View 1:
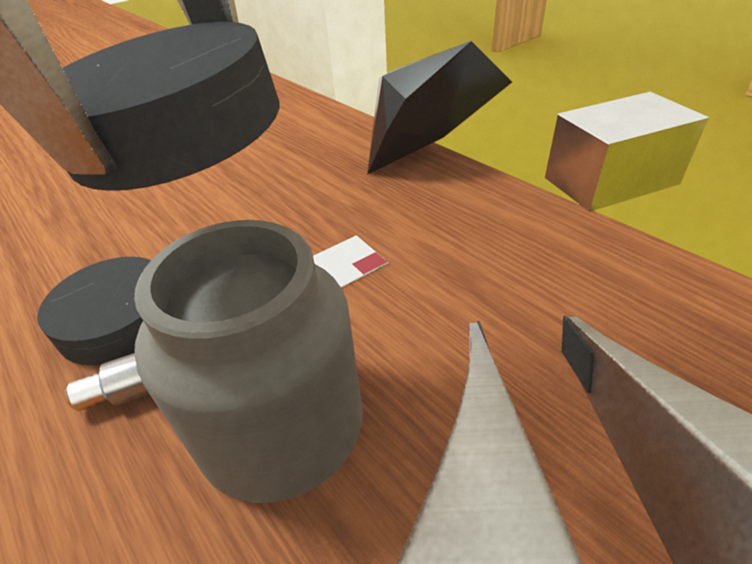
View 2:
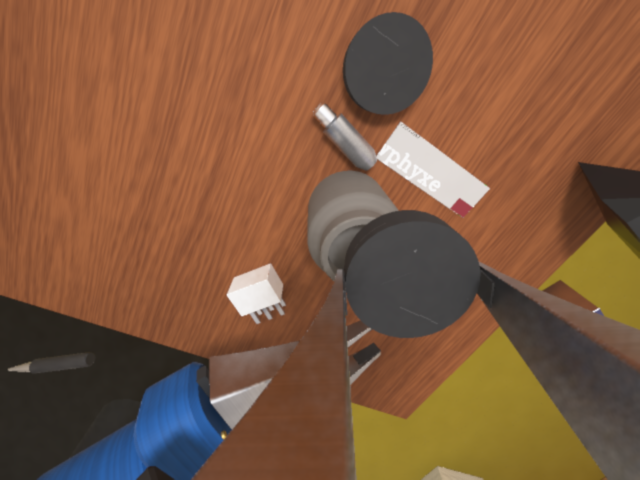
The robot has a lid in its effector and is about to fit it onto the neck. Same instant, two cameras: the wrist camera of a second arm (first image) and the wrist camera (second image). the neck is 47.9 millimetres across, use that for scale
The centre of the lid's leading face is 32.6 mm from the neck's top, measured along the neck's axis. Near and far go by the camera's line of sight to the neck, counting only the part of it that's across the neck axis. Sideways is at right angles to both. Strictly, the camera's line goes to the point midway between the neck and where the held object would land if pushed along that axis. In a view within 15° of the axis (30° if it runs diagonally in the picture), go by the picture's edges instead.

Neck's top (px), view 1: [225, 268]
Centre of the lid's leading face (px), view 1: [177, 130]
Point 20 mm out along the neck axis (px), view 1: [203, 207]
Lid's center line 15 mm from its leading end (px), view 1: [147, 70]
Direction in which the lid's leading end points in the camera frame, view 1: [0.17, 0.71, 0.69]
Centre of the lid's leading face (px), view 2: [402, 266]
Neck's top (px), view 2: [361, 255]
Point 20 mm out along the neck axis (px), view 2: [368, 275]
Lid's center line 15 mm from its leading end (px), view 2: [410, 282]
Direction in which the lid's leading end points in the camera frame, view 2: [0.04, -0.36, 0.93]
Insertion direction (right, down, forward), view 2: [-0.03, -0.45, 0.89]
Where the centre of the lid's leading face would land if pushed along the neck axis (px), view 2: [385, 235]
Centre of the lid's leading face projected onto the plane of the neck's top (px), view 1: [214, 233]
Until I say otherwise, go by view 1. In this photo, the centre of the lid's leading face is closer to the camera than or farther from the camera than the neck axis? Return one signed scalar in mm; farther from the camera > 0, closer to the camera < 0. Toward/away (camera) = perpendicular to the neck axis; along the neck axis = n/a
18
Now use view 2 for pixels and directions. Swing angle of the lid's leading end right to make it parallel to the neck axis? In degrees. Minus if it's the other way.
-1
